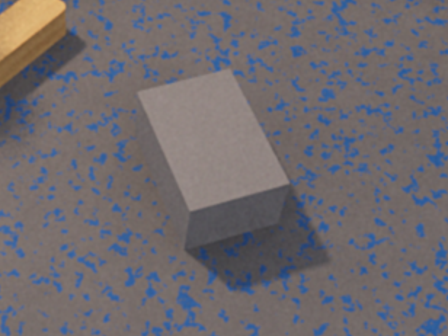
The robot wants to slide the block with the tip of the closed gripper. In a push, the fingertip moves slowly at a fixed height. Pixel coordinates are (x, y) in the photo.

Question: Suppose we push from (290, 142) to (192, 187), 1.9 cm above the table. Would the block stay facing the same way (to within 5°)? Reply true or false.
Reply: false

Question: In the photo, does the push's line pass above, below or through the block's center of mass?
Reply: Below it

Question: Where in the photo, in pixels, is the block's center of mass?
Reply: (207, 157)
